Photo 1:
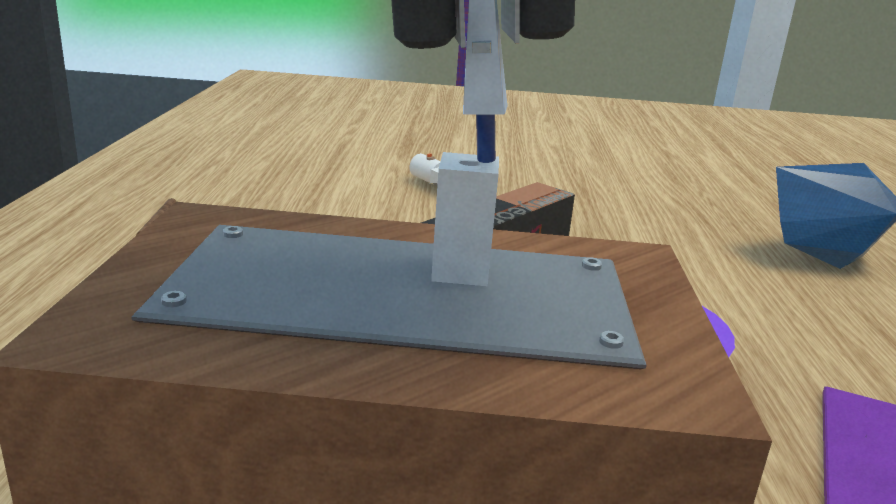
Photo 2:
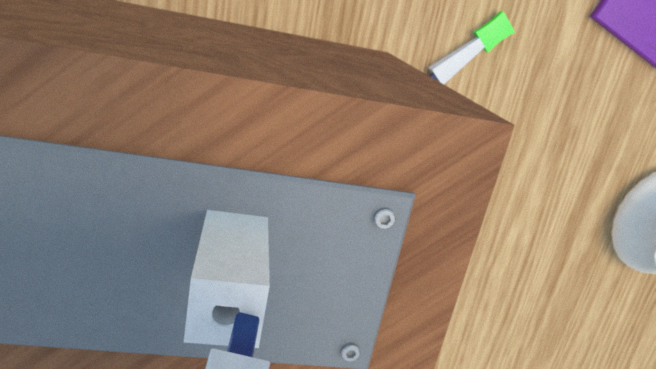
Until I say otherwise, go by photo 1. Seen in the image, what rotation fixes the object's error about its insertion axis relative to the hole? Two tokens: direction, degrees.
anticlockwise 6
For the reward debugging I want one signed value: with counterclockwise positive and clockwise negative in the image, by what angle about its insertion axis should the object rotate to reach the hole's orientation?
6°
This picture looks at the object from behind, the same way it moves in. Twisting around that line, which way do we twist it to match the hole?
Counterclockwise.
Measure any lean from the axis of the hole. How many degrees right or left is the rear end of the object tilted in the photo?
6° left.
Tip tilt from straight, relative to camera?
5° away from the camera.
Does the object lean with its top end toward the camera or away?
toward
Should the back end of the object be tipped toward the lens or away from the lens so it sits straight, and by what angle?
Away from the lens, 5°
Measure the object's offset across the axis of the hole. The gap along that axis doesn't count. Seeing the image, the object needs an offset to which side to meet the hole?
The left
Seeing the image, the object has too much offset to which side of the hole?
The right
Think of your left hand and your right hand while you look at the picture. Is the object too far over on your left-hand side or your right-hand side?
It's too far over on the right-hand side.
